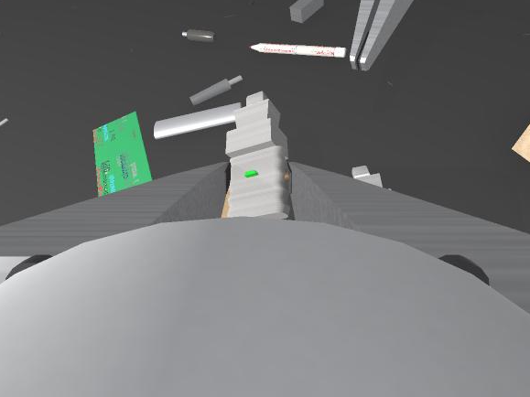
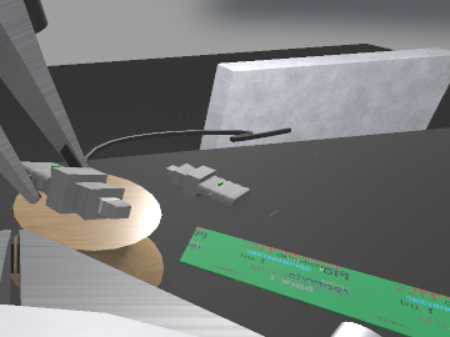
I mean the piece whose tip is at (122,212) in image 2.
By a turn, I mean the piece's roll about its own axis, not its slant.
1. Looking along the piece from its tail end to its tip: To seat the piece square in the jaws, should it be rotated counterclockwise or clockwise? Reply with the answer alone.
clockwise
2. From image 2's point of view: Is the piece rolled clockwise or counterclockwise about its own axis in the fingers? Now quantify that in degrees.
clockwise, 28 deg
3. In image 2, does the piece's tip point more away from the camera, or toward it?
toward
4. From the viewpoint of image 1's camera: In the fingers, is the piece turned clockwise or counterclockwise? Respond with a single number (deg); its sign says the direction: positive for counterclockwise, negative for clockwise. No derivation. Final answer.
28
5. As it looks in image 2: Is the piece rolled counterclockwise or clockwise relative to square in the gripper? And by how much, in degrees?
clockwise, 28 deg
